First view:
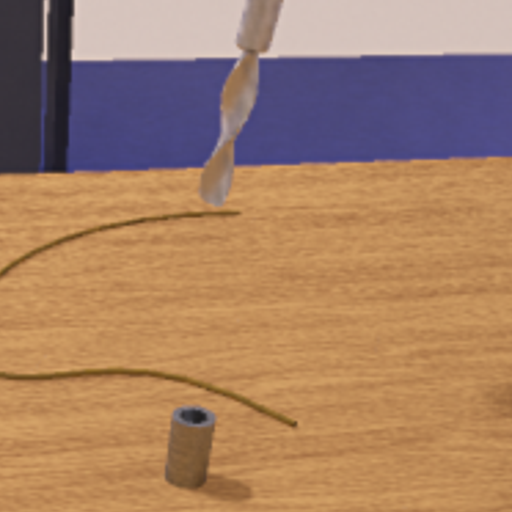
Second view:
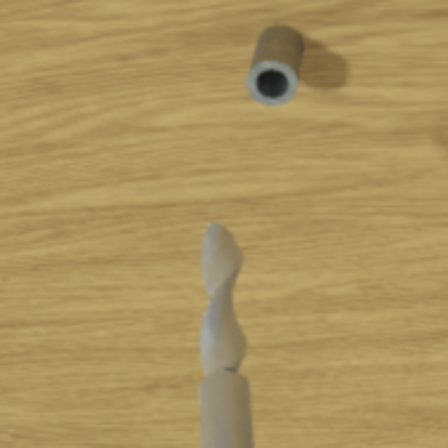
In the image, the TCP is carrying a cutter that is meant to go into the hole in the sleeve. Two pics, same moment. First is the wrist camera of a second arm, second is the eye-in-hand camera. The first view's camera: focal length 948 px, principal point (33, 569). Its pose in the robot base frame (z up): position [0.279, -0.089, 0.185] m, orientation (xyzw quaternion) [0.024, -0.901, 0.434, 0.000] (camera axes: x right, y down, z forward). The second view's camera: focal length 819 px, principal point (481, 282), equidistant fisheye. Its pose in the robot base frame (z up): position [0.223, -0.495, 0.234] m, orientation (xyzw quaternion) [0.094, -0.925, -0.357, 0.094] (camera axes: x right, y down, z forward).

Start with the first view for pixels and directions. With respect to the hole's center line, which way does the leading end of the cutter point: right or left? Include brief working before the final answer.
Leading end at (210, 200)
50 mm back along its center line: (262, 9)
If it were straight, that would be at (236, 6)
The difference has a component of 25.7 px right
At about 3.86 px/mm, that's 25.7 / 3.86 = 6.7 mm
Its back end leans asin(6.7 / 50) = 8° that way, so its leading end points left
Final answer: Left
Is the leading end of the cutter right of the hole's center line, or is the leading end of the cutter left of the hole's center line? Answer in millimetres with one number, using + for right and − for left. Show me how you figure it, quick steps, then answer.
Leading end at (210, 200), hole at (194, 416)
Gap along the axis ≈ 71.3 mm
Pushed straight in, it lands at (181, 413)
Its miss has a component of 12.6 px left
Scale that way ≈ 2.95 px/mm
Offset = 12.6 / 2.95 = 4.3 mm
Final answer: -4.3
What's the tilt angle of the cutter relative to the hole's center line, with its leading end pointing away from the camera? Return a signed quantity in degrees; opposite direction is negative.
0
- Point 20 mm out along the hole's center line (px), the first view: (201, 362)
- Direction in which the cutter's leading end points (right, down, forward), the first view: [-0.15, 0.75, 0.64]
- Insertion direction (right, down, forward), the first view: [-0.02, 0.78, 0.62]
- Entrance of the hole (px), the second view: (272, 83)
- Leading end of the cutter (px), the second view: (222, 236)
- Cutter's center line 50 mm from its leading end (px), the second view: (226, 425)
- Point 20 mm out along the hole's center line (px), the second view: (264, 119)
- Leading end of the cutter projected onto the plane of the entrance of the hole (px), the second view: (258, 78)
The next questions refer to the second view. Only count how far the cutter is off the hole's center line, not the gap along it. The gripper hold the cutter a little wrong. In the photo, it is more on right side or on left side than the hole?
Left side
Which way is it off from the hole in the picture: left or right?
Left
